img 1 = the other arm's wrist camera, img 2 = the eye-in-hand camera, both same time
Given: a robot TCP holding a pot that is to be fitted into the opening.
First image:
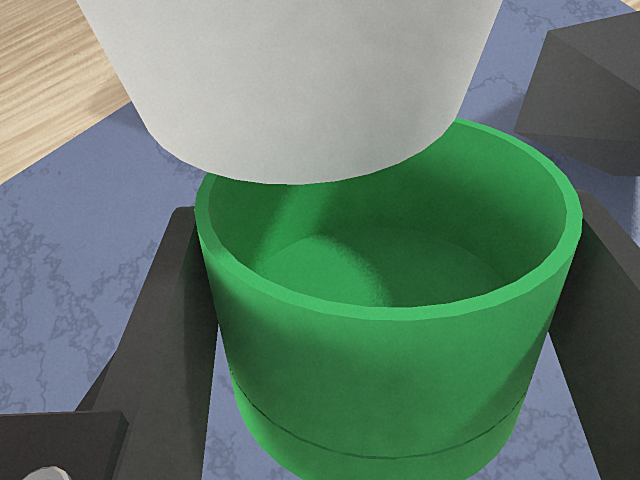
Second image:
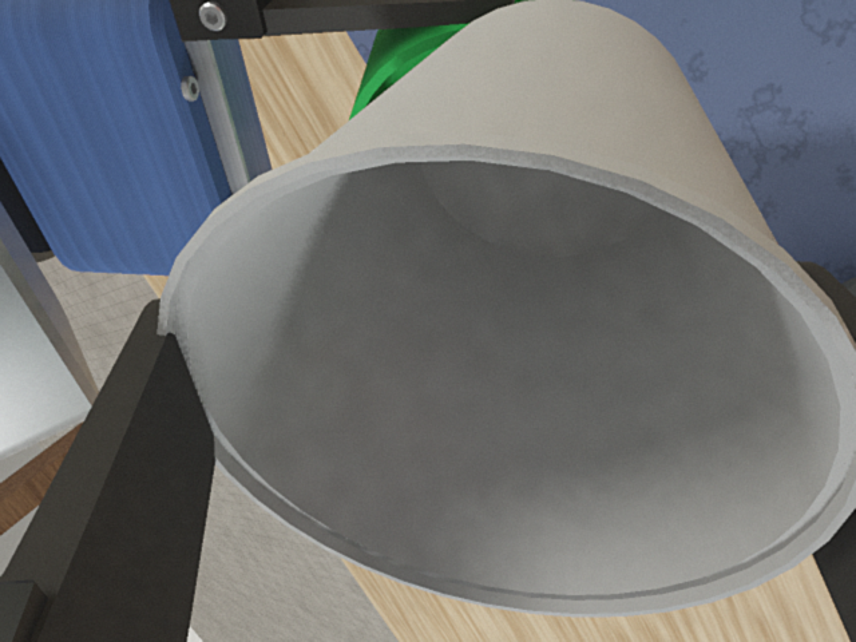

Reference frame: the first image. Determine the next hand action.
Tilt the pot's tail end 9.6 deg further from the camera, pivoting on its leading end. Shift the pot 13 mm to the right and 12 mm nearer to the camera. Then guide it straight in.
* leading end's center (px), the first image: [301, 79]
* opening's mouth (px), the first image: [381, 184]
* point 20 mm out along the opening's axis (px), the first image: [386, 57]
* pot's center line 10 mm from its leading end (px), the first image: [297, 18]
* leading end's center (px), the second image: [547, 145]
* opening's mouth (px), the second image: [481, 169]
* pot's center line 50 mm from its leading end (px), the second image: [505, 331]
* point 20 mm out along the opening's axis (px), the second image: [480, 224]
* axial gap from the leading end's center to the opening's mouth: 13 mm
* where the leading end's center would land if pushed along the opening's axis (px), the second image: [543, 113]
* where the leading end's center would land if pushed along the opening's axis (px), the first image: [305, 150]
